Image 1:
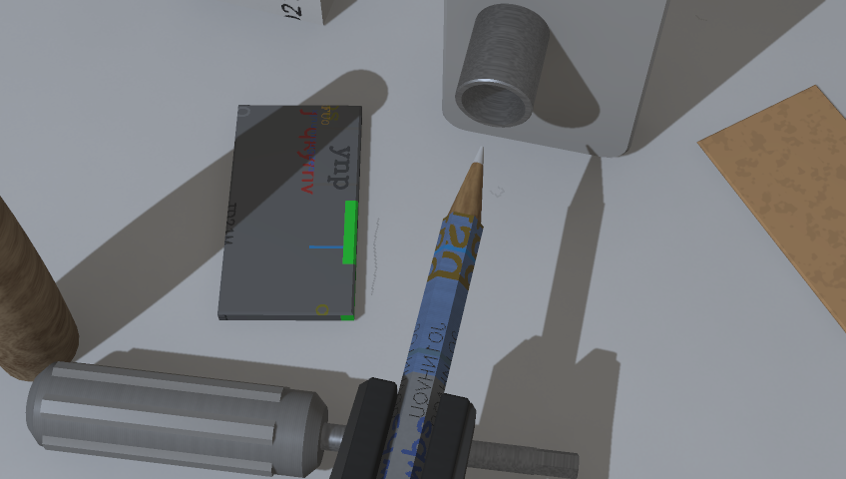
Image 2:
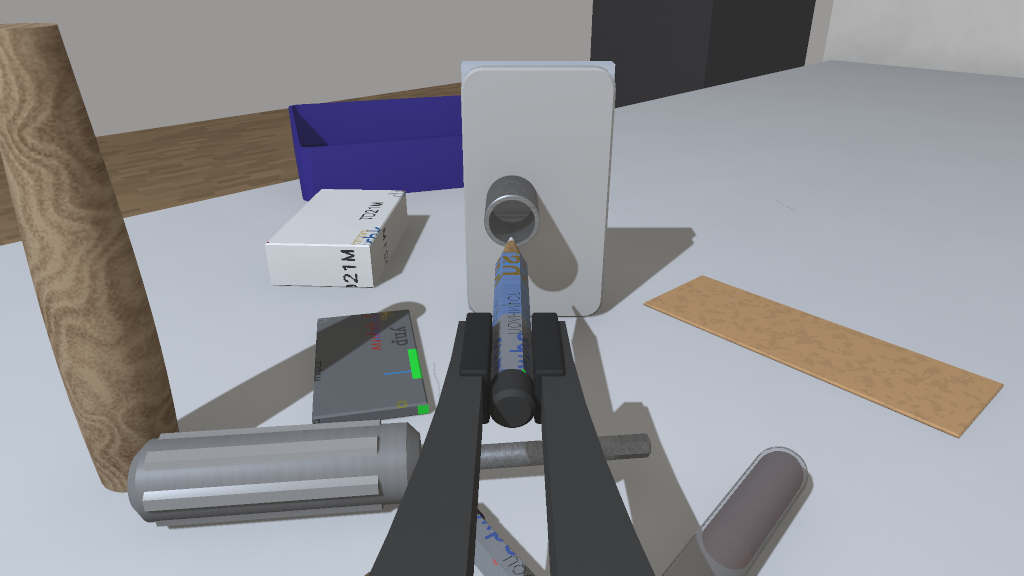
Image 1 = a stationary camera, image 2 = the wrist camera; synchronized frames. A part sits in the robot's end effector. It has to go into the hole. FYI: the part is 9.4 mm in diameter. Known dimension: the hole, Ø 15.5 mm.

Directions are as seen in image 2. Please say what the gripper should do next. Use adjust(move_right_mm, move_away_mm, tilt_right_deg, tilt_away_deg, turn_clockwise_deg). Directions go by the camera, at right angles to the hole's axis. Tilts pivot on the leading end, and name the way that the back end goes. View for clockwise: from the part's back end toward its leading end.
adjust(0.2, -1.4, 0, 0, 0)
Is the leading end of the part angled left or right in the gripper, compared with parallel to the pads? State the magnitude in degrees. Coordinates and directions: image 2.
0°
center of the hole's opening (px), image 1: (493, 104)
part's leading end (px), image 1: (482, 147)
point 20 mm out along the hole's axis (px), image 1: (475, 174)
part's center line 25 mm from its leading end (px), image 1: (459, 238)
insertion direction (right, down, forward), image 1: [0.23, -0.85, 0.47]
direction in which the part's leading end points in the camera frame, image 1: [0.22, -0.85, 0.47]
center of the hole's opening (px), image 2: (511, 222)
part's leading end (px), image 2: (511, 238)
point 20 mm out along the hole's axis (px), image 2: (511, 244)
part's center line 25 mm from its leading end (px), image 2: (511, 270)
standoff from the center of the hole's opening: 11.4 mm
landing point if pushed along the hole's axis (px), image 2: (511, 225)
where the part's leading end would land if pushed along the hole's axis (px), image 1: (492, 108)
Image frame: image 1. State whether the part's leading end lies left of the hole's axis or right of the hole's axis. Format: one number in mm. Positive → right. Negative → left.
-0.1
